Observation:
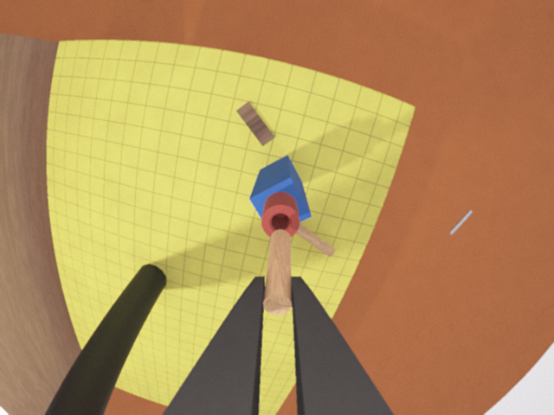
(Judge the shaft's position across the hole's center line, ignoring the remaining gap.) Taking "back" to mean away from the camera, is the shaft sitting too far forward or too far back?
too far back
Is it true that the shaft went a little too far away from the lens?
Yes
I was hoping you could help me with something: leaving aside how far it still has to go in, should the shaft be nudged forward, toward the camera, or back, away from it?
forward
